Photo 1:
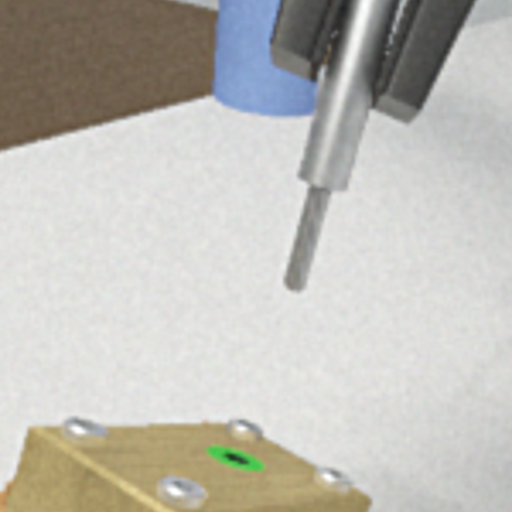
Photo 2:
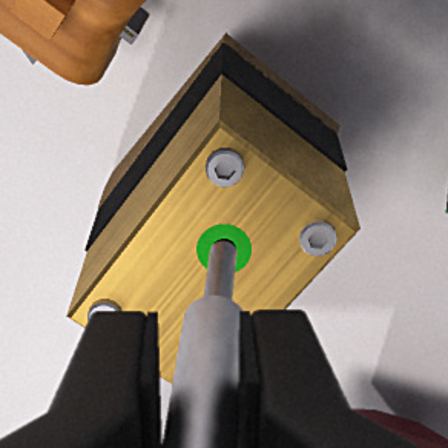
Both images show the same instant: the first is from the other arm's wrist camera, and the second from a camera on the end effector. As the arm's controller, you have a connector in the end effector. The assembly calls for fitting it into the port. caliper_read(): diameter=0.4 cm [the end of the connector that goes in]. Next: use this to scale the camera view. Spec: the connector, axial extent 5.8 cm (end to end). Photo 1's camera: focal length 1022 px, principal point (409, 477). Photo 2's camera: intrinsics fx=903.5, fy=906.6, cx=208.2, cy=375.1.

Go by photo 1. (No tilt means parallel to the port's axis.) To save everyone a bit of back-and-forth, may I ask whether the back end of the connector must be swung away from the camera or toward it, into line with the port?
Away
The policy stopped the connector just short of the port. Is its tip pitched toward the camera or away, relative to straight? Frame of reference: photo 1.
Its tip is pitched away from the camera.
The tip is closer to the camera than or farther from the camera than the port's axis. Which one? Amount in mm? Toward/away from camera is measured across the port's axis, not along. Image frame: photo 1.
12.7 mm farther
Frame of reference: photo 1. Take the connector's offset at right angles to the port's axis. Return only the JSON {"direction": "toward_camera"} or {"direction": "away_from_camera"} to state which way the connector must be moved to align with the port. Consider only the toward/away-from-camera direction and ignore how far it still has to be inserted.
{"direction": "toward_camera"}
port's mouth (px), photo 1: (236, 458)
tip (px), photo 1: (292, 289)
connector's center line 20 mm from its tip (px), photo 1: (324, 172)
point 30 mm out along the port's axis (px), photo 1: (293, 284)
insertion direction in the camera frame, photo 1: [-0.34, 0.90, 0.25]
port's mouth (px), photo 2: (224, 249)
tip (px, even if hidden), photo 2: (223, 250)
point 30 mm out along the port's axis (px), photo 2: (221, 334)
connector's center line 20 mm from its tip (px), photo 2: (213, 331)
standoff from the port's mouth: 27.6 mm
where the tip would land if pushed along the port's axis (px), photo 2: (225, 182)
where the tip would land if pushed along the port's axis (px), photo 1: (243, 438)
